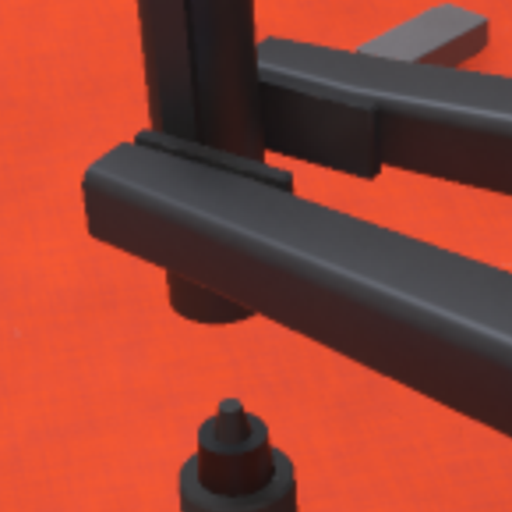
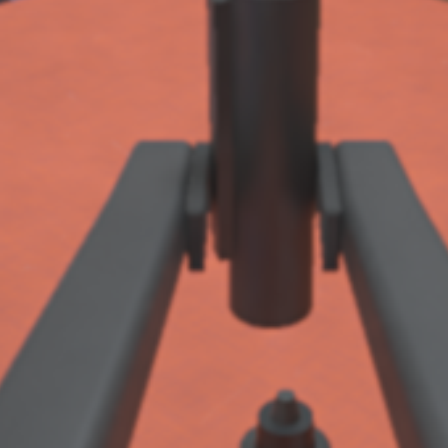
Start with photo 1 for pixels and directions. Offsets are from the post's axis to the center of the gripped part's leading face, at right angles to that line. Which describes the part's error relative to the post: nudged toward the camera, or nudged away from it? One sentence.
It's nudged toward the camera.

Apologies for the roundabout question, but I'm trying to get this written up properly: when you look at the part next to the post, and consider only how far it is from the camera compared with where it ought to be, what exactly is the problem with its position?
It's too close to the camera
